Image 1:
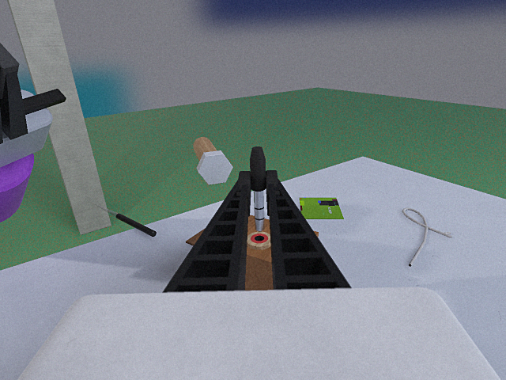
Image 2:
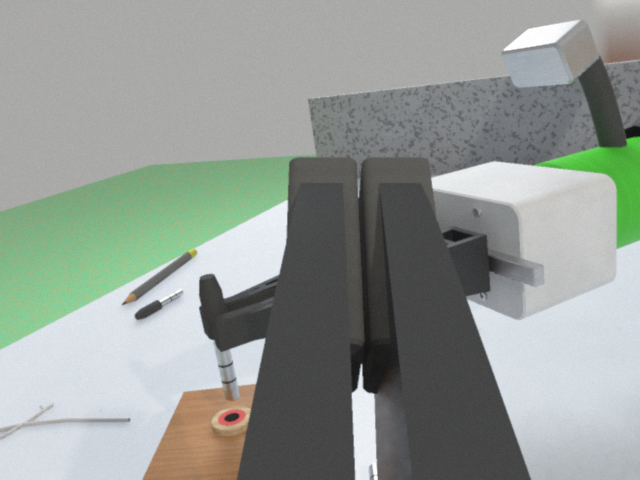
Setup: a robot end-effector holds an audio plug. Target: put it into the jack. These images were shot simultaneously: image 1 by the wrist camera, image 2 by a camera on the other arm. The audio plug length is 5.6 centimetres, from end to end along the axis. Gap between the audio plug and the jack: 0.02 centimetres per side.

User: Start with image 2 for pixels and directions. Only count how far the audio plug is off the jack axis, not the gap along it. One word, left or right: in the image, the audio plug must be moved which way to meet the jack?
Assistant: left
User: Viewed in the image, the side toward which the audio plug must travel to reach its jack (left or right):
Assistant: Left
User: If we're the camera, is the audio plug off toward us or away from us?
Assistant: away from us
